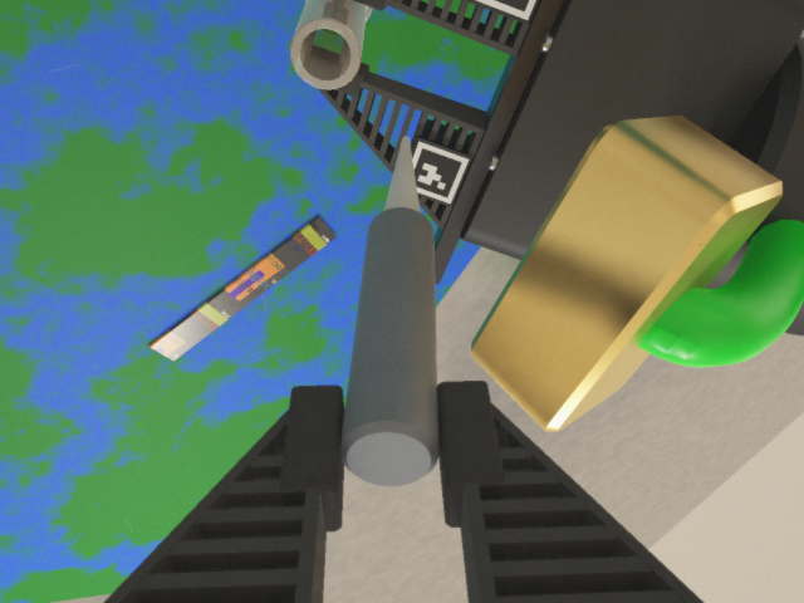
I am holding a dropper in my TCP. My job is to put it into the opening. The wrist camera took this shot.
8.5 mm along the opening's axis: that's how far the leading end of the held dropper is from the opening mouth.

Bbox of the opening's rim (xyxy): [299, 29, 350, 80]
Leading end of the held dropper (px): (405, 139)
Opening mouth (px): (325, 55)
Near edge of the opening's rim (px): (326, 29)

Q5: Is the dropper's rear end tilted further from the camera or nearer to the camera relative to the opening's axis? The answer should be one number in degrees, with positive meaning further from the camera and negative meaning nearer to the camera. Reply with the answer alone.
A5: 0
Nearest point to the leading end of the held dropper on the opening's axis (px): (322, 67)

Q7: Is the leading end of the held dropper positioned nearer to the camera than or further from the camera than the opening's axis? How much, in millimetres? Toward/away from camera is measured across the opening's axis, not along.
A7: 15.2 mm further

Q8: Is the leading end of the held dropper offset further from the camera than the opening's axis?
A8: Yes
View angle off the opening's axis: 19°
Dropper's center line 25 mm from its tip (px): (403, 188)
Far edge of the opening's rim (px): (324, 80)
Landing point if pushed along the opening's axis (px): (405, 124)
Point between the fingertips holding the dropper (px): (390, 404)

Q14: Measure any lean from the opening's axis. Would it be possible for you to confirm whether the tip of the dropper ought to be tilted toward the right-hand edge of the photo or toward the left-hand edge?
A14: It ought to be tilted toward the left-hand edge.

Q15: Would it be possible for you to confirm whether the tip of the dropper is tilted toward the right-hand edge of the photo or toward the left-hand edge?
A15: It is tilted toward the right-hand edge.
